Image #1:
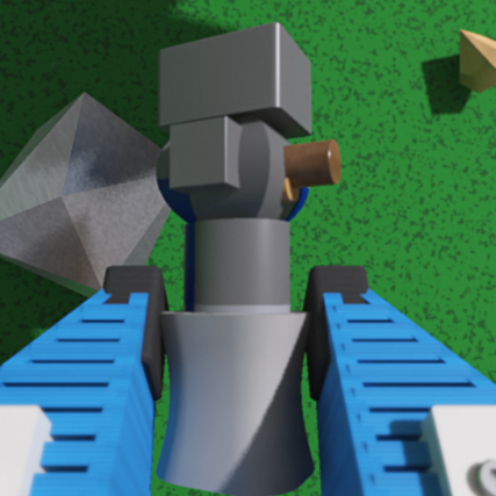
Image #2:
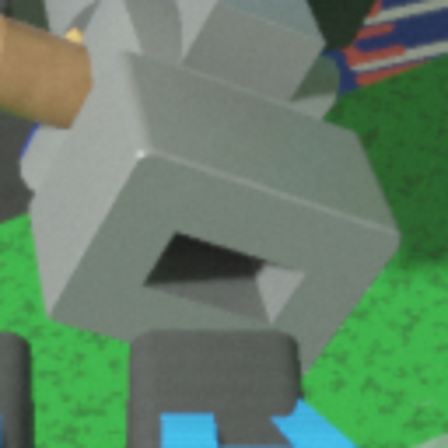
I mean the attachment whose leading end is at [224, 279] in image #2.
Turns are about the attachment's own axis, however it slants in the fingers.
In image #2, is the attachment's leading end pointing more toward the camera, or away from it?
toward

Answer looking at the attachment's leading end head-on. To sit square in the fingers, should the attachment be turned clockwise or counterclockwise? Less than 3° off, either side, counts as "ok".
counterclockwise
